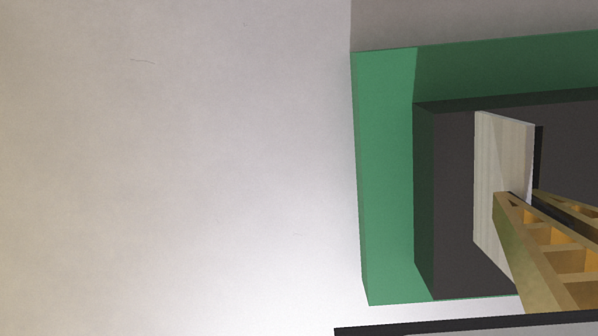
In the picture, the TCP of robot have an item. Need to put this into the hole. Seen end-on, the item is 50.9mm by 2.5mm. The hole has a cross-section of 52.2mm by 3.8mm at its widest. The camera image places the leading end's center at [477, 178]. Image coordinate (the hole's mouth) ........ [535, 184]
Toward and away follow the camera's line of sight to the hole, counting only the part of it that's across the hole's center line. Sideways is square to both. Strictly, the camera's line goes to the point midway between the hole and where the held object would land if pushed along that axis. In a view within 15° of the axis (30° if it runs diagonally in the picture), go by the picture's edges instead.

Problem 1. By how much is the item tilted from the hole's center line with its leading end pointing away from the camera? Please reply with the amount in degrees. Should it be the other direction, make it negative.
1
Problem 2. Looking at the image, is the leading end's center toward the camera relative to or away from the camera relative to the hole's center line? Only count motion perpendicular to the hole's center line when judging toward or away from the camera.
Toward
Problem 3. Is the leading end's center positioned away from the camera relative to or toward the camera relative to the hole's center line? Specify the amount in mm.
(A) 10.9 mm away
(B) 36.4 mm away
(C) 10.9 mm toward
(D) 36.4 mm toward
D
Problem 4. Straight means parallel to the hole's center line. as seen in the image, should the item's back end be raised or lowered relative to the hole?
it should be lowered.
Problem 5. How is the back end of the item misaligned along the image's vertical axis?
Tilted up
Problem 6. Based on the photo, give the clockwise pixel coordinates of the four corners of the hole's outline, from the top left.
[535, 126], [544, 125], [535, 238], [526, 238]
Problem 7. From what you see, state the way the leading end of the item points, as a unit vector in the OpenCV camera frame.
[0.01, -0.24, 0.97]
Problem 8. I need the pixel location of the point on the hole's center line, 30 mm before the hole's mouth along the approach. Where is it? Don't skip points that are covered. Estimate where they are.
[579, 210]
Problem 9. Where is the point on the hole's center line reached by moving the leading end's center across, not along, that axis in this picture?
[569, 204]
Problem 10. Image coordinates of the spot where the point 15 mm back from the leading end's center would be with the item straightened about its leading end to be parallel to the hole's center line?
[495, 191]
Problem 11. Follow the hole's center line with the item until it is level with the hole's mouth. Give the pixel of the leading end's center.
[454, 161]
